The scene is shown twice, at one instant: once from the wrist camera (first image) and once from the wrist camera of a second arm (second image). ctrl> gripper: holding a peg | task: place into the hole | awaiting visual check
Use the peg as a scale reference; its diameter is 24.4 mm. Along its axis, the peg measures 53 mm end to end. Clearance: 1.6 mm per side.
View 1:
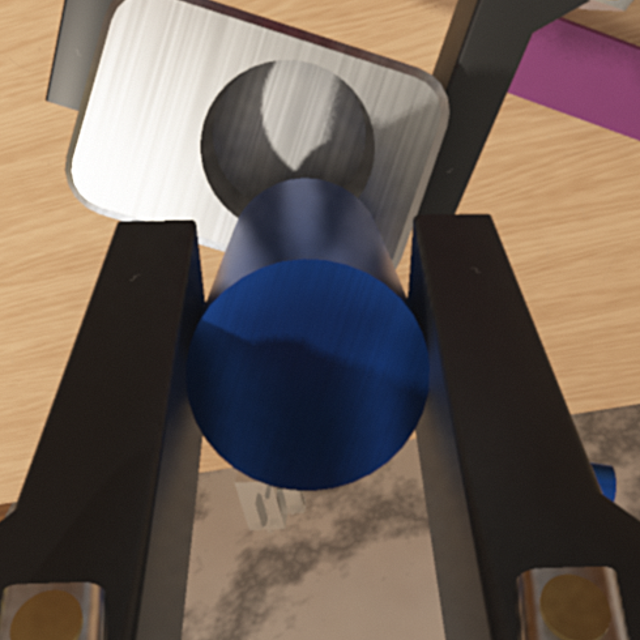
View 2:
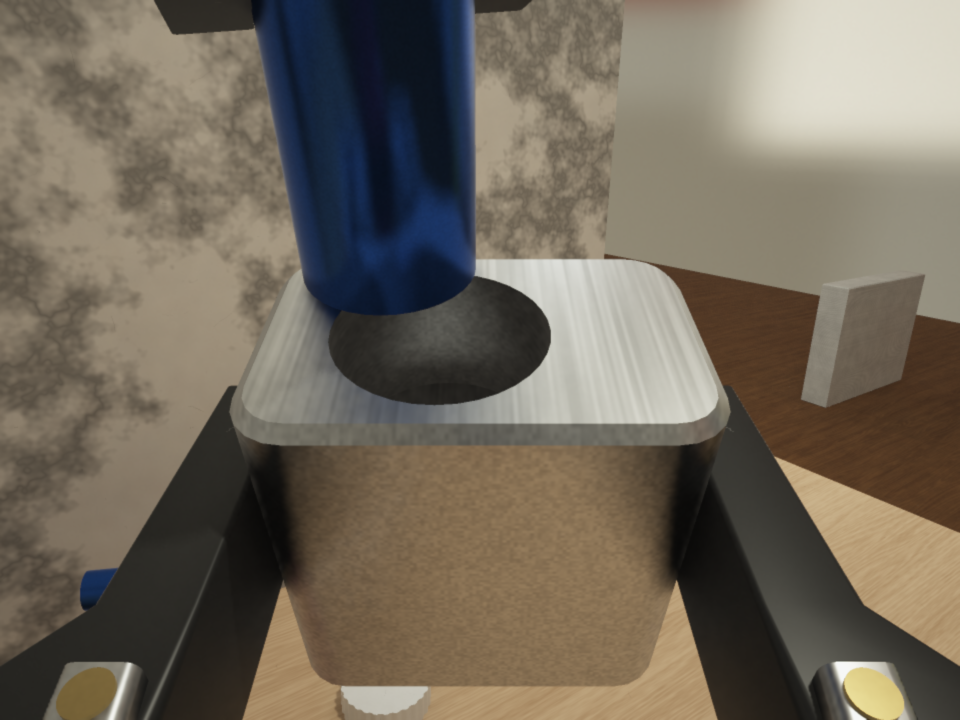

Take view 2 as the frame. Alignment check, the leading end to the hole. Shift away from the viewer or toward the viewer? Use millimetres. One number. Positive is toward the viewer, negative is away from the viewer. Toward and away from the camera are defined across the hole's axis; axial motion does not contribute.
16.1

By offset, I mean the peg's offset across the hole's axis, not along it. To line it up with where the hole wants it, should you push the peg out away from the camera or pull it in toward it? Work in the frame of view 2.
Pull in

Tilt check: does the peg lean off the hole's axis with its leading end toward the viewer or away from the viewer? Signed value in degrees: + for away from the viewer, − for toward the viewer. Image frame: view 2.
0
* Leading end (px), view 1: [305, 253]
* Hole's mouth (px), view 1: [287, 148]
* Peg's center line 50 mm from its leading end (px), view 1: [308, 366]
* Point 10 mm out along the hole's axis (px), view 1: [286, 156]
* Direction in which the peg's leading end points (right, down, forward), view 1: [-0.03, -0.17, 0.99]
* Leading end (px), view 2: [390, 266]
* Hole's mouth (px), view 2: [440, 330]
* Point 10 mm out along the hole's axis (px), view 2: [437, 260]
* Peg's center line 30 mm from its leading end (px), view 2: [368, 38]
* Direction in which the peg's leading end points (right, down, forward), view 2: [0.00, 0.78, 0.62]
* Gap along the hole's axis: 0.2 mm
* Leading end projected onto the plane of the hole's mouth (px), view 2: [390, 267]
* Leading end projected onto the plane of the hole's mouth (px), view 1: [305, 253]

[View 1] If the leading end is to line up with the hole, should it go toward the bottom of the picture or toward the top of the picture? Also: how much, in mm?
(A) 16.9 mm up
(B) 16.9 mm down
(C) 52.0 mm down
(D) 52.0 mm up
A

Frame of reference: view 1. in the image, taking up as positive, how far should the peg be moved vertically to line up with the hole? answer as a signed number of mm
+16.9 mm
